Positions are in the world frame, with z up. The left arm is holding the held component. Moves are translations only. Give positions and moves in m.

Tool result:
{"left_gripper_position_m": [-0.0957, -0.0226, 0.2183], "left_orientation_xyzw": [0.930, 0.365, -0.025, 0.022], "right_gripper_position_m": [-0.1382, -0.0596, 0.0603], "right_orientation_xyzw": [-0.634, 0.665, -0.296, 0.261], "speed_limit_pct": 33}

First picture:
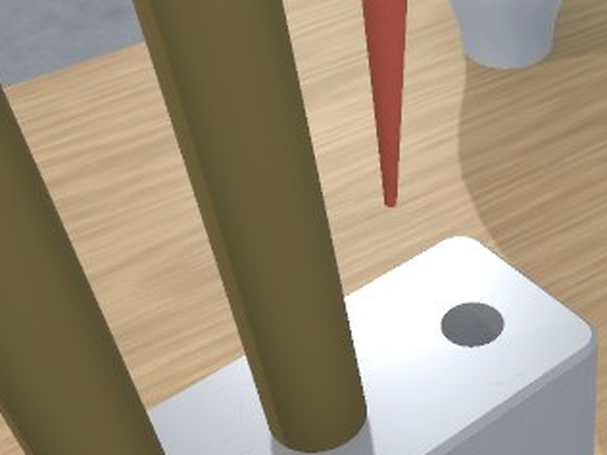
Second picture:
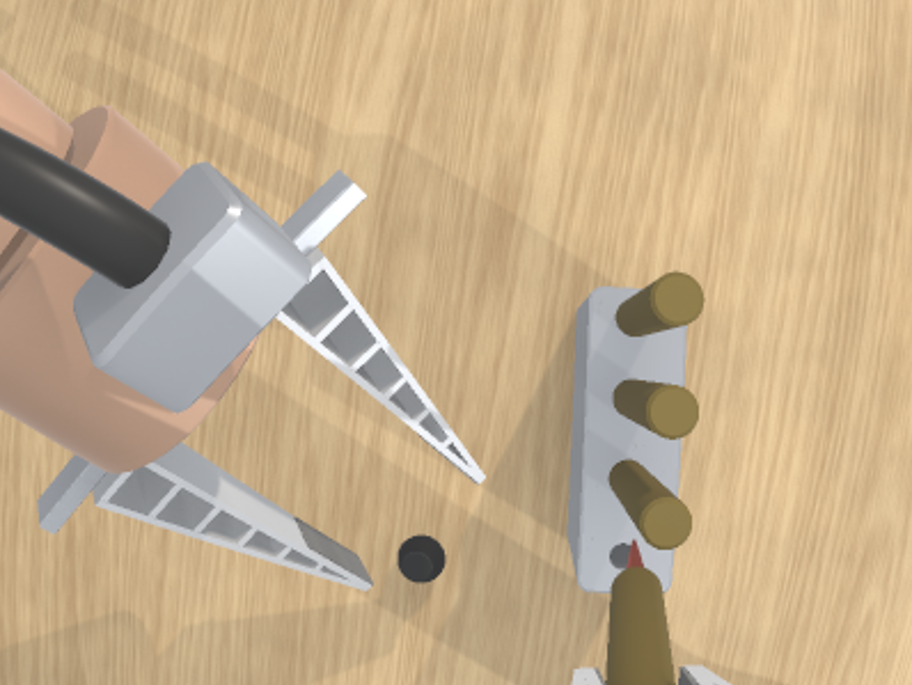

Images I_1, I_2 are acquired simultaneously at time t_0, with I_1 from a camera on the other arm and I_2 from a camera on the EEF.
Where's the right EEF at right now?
[-0.1382, -0.0596, 0.0603]
